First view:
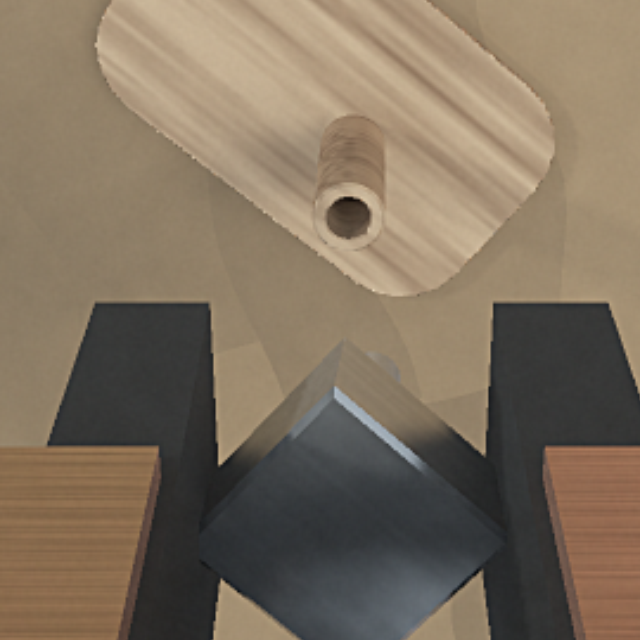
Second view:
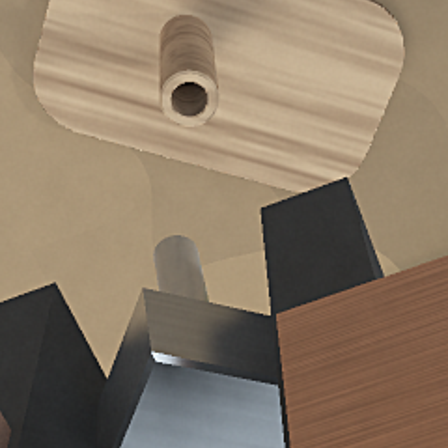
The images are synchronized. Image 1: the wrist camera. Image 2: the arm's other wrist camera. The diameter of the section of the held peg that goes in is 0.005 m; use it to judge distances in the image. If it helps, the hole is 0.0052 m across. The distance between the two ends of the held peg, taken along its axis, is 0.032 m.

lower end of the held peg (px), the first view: [372, 376]
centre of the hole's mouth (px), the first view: [348, 218]
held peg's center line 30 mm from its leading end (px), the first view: [346, 534]
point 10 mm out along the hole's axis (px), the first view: [346, 252]
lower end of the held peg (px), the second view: [175, 252]
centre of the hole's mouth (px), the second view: [189, 100]
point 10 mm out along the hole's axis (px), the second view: [191, 127]
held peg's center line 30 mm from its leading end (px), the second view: [209, 432]
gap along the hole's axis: 40.7 mm
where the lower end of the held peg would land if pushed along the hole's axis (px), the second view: [171, 113]
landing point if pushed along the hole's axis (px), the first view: [375, 211]

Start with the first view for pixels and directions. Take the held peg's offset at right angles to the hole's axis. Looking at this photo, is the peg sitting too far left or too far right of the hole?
It's sitting too far right.

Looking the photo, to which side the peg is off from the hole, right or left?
Right

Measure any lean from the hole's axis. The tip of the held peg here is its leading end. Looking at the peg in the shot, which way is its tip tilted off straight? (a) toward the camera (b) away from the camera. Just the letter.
b

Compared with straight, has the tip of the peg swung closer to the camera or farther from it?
farther

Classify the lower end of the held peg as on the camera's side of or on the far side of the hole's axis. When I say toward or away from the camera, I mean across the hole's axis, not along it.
camera's side
